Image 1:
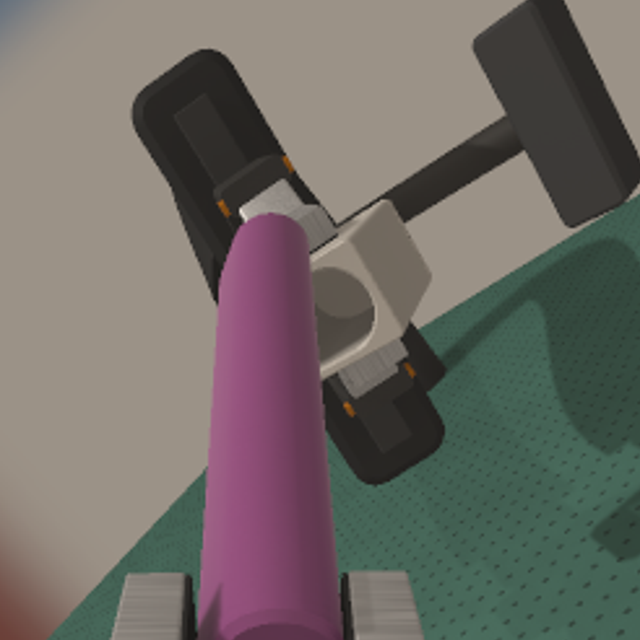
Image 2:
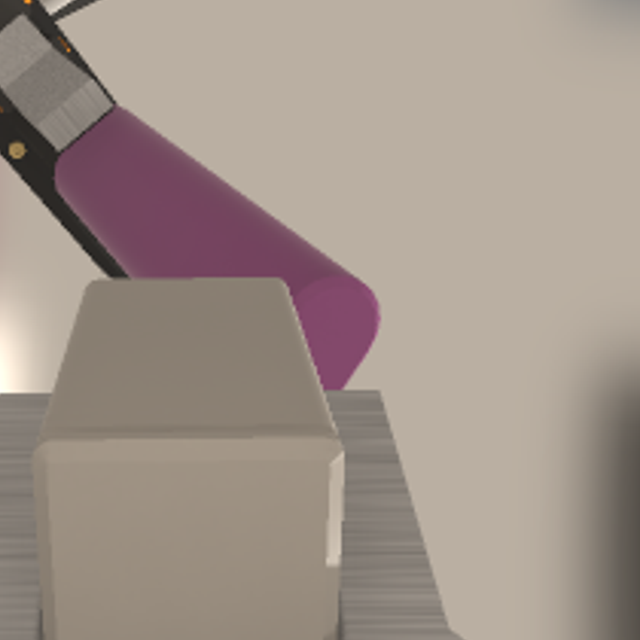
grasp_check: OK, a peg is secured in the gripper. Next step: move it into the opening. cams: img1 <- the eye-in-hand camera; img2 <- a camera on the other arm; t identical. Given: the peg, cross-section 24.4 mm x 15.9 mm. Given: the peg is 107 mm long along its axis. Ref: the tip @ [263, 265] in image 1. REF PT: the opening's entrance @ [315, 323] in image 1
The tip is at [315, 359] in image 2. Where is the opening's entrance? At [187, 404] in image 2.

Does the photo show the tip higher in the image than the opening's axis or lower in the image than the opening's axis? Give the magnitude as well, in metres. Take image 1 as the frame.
higher, 0.0152 m

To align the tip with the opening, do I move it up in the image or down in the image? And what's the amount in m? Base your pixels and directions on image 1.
down, 0.0152 m

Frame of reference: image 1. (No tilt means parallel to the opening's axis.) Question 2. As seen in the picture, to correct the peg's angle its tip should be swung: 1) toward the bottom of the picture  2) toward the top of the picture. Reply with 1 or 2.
1

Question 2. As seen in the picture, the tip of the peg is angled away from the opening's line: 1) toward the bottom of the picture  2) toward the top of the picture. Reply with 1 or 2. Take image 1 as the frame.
2

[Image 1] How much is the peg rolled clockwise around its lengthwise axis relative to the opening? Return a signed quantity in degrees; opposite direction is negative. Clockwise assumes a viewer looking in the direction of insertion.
-33.5

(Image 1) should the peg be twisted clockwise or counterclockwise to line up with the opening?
clockwise

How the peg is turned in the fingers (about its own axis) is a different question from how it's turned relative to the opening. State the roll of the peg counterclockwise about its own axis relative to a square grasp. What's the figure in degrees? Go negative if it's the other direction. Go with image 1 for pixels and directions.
-20.4
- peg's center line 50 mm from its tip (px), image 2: [186, 239]
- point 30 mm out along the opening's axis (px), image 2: [186, 328]
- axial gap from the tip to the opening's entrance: 0.0117 m
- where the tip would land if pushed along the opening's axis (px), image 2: [326, 392]
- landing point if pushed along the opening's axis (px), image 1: [279, 252]
